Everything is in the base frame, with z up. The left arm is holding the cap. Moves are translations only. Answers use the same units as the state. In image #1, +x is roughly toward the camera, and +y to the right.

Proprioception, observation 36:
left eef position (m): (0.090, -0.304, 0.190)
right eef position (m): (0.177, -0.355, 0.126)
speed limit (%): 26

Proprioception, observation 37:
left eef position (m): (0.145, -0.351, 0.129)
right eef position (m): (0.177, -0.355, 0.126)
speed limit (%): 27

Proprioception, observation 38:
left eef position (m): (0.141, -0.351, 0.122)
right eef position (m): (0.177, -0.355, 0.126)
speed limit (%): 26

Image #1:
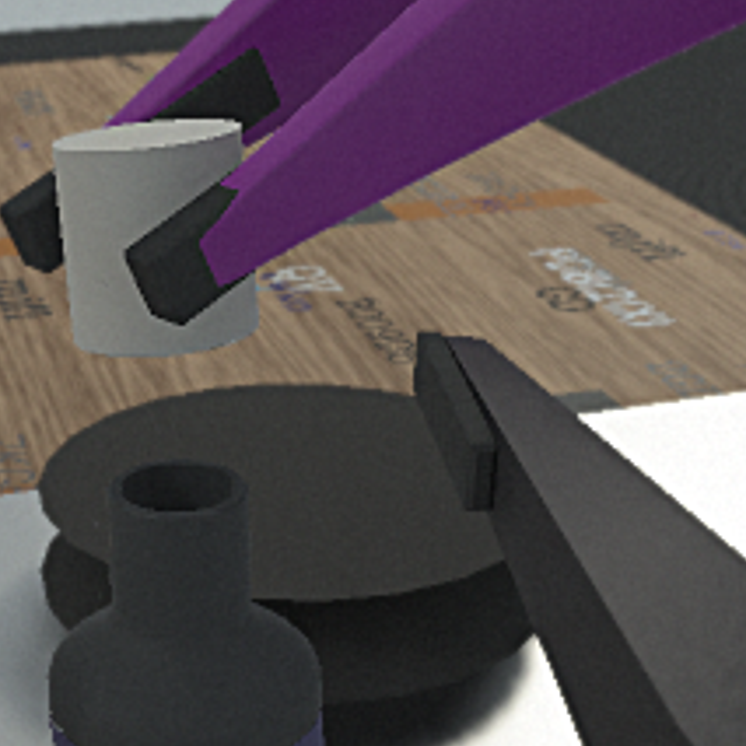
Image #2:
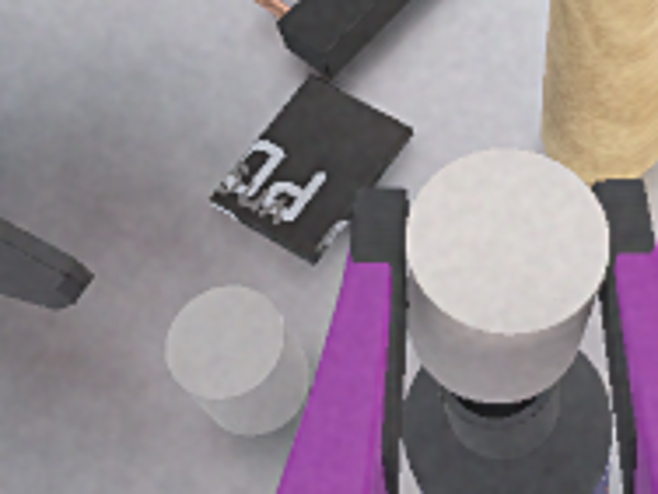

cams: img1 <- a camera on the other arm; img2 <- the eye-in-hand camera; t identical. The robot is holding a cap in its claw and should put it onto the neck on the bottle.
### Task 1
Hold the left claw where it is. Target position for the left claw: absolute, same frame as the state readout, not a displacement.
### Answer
(0.141, -0.351, 0.122)

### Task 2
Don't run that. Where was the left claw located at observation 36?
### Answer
(0.090, -0.304, 0.190)

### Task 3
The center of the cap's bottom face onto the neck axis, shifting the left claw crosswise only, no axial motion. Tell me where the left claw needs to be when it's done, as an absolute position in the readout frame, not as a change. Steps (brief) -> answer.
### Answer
Now at (0.141, -0.351, 0.122)
Move by (0.001, 0.001, 0.000)
x: 0.141 + 0.001 = 0.142
y: -0.351 + 0.001 = -0.350
z: 0.122 + 0.000 = 0.122
So: (0.142, -0.350, 0.122)
